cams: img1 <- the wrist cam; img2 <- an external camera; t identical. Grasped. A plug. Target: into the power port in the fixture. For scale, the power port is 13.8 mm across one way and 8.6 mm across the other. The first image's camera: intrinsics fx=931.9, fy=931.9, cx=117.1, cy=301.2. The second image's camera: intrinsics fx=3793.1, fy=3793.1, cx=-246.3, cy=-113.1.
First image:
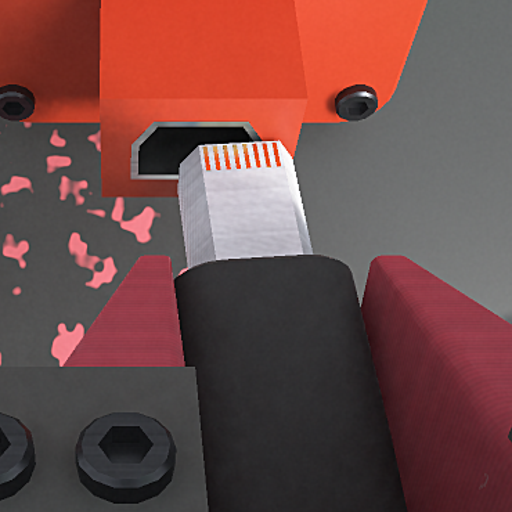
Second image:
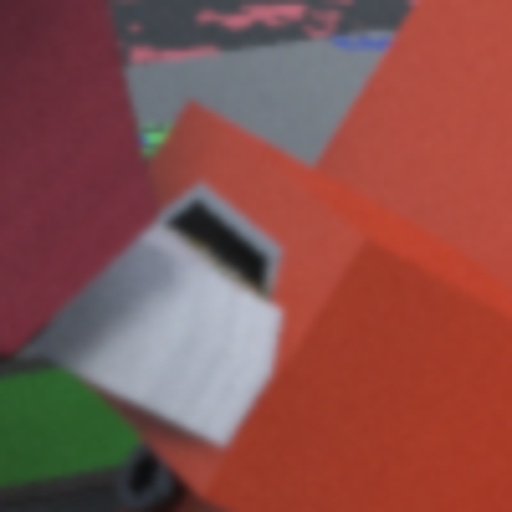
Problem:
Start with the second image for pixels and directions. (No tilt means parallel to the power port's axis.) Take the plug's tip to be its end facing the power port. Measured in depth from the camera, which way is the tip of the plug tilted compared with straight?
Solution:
Away from the camera

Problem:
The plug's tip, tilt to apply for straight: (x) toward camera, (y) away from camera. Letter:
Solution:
x

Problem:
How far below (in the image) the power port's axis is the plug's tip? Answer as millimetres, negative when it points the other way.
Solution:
2.2

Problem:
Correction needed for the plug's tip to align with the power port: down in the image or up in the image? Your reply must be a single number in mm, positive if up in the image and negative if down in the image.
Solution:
2.2

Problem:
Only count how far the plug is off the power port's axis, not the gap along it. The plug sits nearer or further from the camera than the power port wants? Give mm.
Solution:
Nearer, 4.2 mm.

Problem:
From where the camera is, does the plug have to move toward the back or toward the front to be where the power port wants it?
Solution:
back
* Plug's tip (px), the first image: x=235, y=163
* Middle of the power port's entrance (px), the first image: x=197, y=151
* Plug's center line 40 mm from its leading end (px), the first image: x=292, y=488
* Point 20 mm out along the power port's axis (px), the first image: x=206, y=297
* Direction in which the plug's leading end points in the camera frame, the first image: [-0.07, -0.85, 0.51]
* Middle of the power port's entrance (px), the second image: x=195, y=289
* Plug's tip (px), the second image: x=207, y=337
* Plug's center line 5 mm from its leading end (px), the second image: x=146, y=306
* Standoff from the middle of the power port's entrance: 0.6 mm
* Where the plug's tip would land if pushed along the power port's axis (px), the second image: x=214, y=341
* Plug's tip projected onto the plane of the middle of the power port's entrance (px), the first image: x=234, y=159
